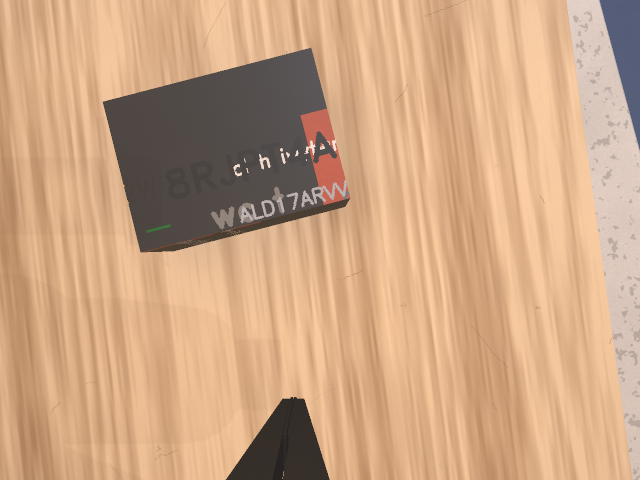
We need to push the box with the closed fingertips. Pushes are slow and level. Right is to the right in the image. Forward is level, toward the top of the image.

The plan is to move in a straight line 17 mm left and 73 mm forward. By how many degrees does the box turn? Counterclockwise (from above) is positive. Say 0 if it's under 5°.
0

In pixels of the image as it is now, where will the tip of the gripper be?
(244, 194)

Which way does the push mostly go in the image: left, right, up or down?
up

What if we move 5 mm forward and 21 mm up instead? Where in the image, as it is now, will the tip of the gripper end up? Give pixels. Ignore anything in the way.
(288, 426)

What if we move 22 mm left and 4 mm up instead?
(226, 416)

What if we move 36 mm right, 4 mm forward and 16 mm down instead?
(391, 383)

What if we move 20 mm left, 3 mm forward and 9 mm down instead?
(239, 394)

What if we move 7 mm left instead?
(272, 412)
